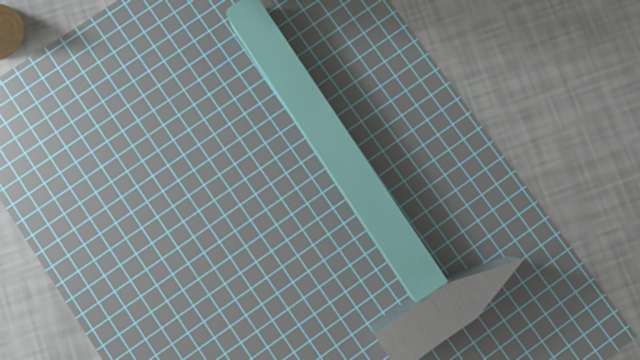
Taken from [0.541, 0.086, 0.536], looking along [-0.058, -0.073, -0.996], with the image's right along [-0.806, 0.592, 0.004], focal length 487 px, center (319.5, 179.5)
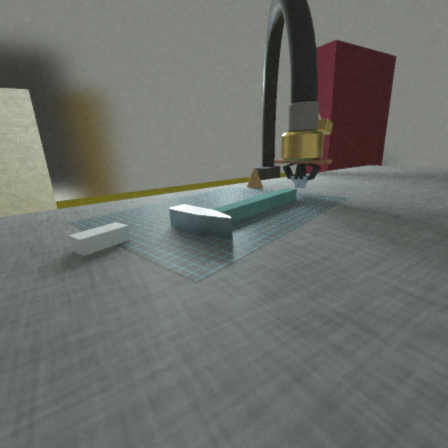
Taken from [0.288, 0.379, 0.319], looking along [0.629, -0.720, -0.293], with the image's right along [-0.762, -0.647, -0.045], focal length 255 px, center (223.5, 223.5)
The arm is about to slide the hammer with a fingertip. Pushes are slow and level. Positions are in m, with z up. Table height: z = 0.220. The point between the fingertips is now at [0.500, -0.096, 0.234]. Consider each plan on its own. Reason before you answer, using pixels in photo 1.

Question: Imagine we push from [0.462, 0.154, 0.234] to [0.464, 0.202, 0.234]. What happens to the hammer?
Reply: Center of mass: [423, 289]
Path: [486, 237] to [532, 304]
Looking along the push, its line passes 0.050 m left of the center of mass.
Pushing on the left turns it clockwise.
Answer: It slides, and turns clockwise by about 35° (seen from above).

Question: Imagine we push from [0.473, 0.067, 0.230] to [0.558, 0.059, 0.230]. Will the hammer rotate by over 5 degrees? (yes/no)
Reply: Center of mass: [423, 289]
Path: [385, 137] to [271, 206]
Looking along the push, its line passes 0.092 m right of the center of mass.
Pushing on the right turns it counterclockwise.
Answer: yes
